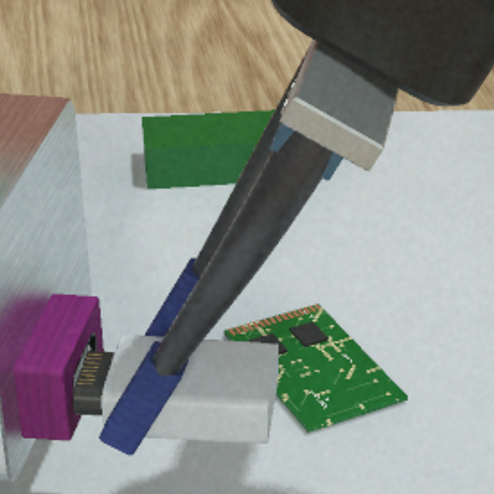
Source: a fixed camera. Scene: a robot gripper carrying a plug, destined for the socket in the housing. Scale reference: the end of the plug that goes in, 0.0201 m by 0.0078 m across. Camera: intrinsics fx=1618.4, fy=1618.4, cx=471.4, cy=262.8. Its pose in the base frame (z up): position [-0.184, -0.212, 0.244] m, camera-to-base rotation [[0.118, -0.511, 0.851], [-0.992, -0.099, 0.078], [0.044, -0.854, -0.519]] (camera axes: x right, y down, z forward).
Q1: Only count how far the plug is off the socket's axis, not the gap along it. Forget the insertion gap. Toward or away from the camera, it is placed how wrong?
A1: Too much toward the camera

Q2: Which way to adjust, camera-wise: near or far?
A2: Far.

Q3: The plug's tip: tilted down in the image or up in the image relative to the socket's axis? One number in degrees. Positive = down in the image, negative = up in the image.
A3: +1

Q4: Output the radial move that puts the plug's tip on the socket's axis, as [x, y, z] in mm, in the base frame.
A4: [8.8, 0.5, -2.0]

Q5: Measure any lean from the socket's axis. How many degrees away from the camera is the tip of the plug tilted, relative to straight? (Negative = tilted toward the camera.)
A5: -4°

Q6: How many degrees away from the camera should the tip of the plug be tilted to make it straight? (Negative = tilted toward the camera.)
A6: 4°

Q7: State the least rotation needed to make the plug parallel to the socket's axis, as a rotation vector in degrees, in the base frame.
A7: [-2, 0, -4]

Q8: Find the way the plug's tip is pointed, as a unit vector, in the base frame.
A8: [-0.13, 0.99, 0.03]

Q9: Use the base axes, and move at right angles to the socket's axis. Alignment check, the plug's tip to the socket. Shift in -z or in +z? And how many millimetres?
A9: -z, 2.0 mm

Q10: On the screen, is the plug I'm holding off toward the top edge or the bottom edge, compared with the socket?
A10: bottom

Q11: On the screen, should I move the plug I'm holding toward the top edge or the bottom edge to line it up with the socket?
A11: top
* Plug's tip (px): [81, 382]
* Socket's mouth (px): [85, 367]
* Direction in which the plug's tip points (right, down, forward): [-1.00, -0.06, -0.05]
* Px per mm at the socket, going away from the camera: 1.1
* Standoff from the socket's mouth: 1.6 mm
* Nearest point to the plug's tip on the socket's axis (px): [91, 367]
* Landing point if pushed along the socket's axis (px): [74, 381]
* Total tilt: 4°
